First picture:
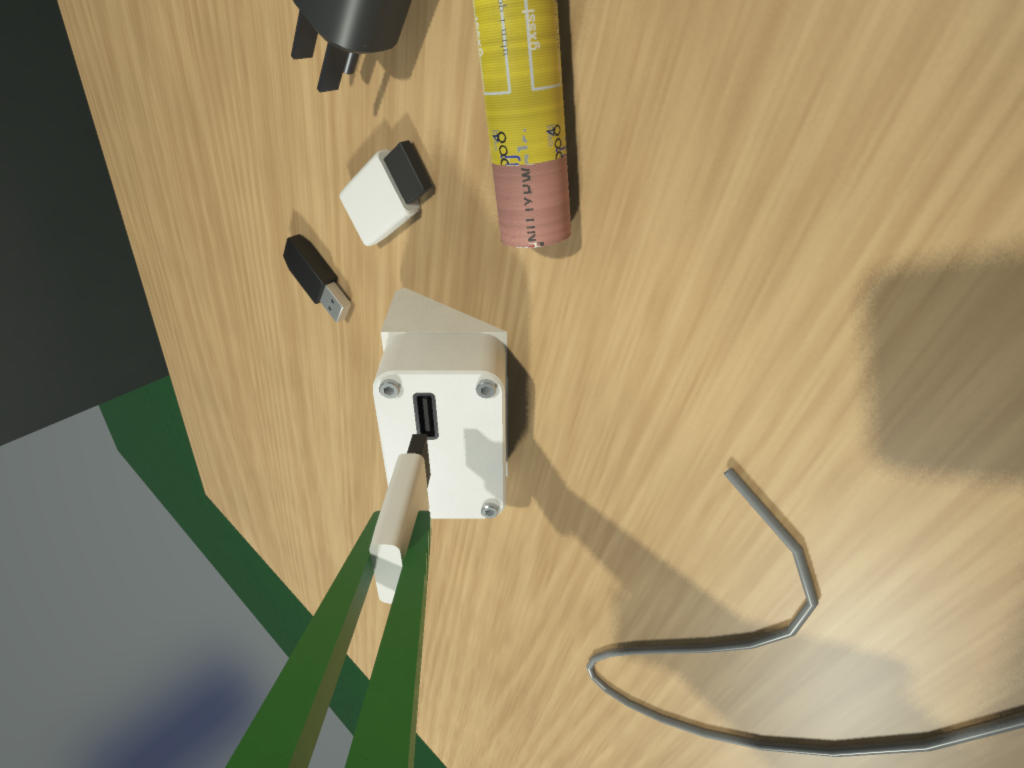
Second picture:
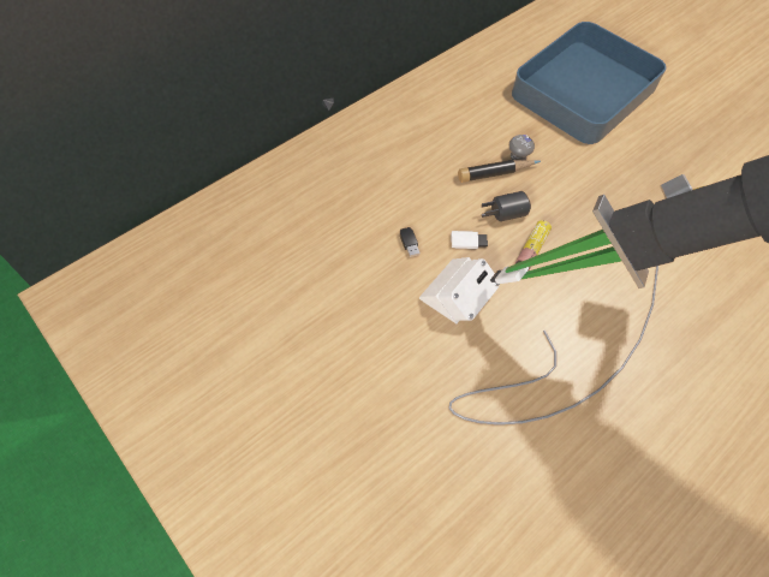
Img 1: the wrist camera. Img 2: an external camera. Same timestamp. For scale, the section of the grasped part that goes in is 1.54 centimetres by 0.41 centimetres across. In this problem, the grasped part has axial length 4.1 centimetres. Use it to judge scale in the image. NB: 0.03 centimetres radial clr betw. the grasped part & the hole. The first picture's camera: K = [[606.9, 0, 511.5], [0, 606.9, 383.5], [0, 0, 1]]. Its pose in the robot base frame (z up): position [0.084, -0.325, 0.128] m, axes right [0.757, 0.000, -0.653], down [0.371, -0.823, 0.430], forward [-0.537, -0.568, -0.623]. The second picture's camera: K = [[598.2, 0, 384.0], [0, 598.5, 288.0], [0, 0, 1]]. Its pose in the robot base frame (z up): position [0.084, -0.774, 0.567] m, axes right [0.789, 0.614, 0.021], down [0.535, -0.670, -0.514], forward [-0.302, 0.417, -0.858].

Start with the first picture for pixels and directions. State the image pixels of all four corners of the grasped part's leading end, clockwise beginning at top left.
(412,433), (426,433), (431,475), (417,474)
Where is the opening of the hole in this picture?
(426,416)
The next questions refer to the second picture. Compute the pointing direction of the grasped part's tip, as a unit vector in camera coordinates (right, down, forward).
[-0.50, 0.08, 0.86]
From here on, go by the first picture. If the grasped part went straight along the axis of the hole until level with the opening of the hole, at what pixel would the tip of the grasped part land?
(429,415)
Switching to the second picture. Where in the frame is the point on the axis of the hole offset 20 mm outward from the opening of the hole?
(495,276)
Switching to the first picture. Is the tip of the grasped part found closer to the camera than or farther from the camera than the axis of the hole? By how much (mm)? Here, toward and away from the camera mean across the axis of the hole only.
closer, 1 mm
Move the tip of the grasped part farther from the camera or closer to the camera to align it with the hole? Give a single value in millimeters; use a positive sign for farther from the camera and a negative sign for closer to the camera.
1
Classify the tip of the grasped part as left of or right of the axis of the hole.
right
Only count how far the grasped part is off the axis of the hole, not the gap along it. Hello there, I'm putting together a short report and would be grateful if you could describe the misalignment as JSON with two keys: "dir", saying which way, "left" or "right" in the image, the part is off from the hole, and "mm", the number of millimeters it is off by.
{"dir": "right", "mm": 1}
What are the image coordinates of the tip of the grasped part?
(421,454)
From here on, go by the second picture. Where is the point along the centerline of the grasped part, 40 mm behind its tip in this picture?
(521,272)
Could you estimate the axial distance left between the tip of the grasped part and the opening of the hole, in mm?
18 mm
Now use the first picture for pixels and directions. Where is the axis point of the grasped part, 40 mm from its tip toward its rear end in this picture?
(390,571)
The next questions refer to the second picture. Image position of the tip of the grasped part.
(494,276)
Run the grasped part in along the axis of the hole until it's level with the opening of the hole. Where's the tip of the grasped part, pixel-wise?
(482,277)
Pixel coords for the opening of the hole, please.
(482,277)
